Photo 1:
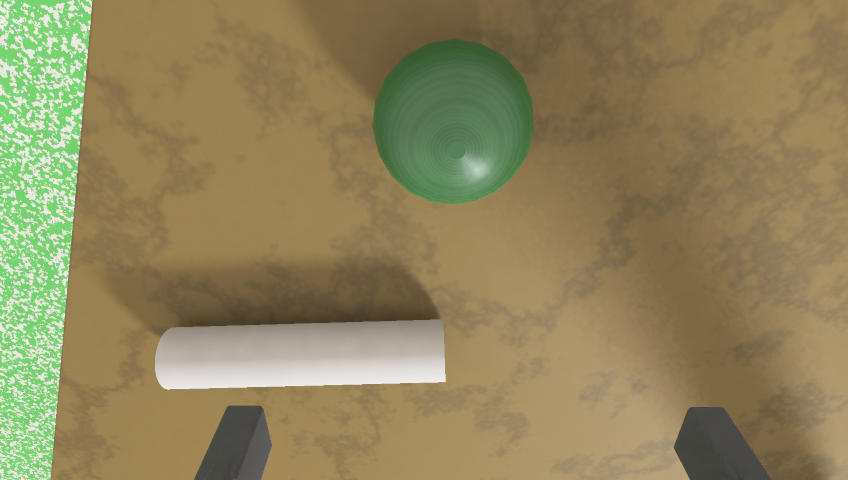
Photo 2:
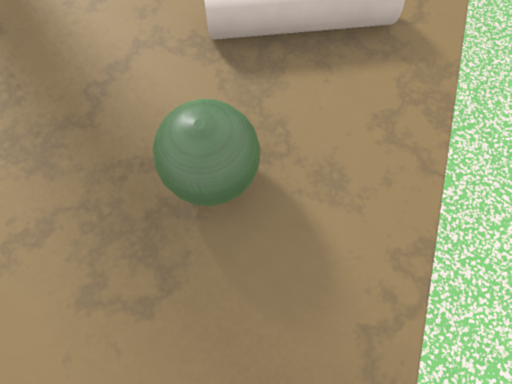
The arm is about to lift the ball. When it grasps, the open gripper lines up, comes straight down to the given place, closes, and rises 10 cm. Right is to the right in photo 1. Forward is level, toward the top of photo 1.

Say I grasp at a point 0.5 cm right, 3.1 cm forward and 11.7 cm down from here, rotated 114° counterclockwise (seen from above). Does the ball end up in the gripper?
Yes.
